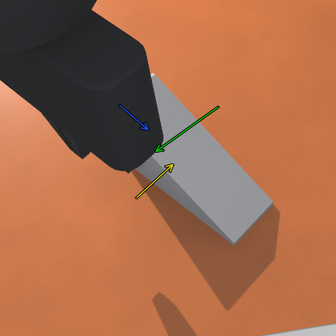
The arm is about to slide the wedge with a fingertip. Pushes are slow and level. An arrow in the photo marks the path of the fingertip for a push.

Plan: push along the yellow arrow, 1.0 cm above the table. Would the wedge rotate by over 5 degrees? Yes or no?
No
